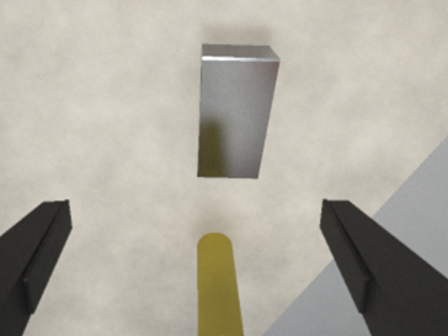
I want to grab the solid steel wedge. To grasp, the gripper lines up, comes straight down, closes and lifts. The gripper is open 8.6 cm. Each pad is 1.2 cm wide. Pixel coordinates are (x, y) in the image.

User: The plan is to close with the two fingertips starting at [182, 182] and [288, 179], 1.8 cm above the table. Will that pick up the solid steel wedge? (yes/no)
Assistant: no
